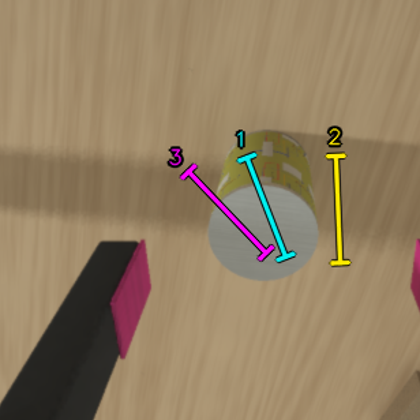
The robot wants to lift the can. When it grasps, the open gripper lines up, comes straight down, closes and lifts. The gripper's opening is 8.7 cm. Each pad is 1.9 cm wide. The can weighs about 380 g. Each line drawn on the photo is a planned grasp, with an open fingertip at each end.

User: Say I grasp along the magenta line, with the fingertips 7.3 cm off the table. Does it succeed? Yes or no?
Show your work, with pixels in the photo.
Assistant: Open fingertips: (188, 171) and (266, 252)
Way in: a finger hits the can at (266, 280).
Answer: No
